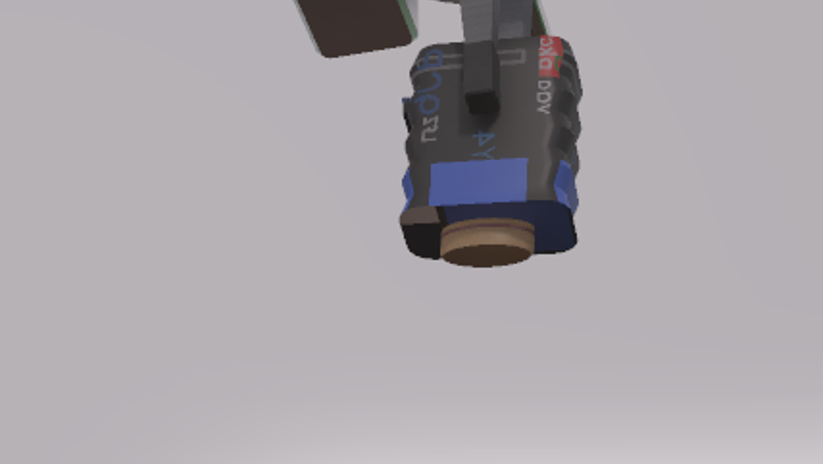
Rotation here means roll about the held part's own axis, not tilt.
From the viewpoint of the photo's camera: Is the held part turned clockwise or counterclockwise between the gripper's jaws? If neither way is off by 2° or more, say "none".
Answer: clockwise
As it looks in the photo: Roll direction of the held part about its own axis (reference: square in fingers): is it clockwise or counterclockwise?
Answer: clockwise
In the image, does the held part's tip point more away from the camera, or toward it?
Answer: toward
